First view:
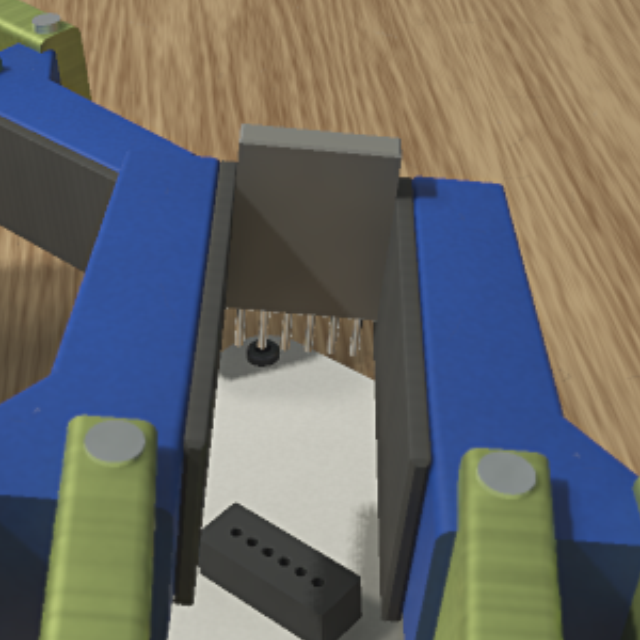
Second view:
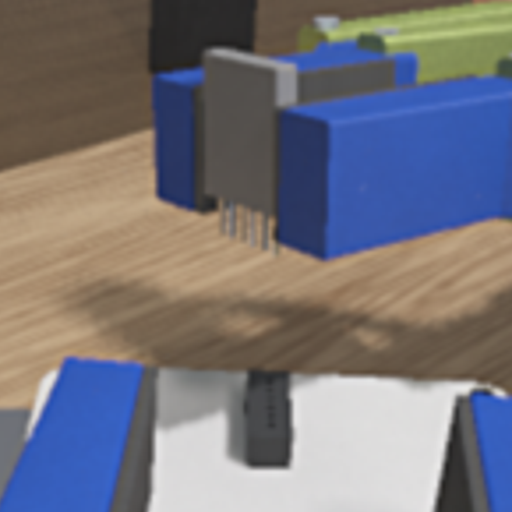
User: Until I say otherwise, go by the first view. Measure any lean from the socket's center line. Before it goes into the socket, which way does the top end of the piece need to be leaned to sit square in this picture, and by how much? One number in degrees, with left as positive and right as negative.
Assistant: 8°

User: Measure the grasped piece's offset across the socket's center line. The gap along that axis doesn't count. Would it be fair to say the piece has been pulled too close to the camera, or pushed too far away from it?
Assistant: pushed

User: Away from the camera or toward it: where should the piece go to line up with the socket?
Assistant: Toward it

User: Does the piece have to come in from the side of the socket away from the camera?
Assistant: Yes

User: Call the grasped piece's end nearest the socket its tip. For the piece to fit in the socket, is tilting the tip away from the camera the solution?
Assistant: No

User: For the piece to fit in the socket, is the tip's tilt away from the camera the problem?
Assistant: Yes

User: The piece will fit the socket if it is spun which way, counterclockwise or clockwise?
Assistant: clockwise

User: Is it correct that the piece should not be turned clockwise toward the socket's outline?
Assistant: No

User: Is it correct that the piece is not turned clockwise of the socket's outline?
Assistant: Yes

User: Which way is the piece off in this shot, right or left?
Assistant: It's off to the right.
